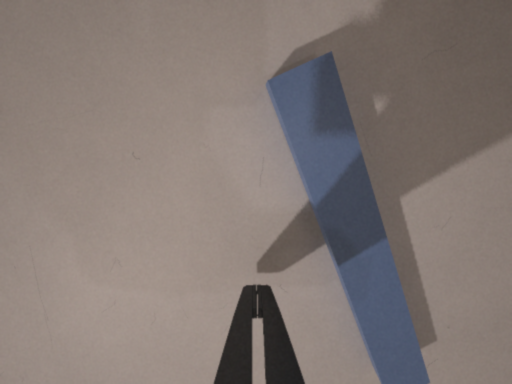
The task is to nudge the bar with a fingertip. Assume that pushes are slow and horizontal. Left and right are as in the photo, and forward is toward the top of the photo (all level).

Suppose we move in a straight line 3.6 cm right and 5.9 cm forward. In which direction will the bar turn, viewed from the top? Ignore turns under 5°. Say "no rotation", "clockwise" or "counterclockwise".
clockwise

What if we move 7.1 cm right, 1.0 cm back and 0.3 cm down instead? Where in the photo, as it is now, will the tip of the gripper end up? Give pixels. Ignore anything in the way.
(397, 300)
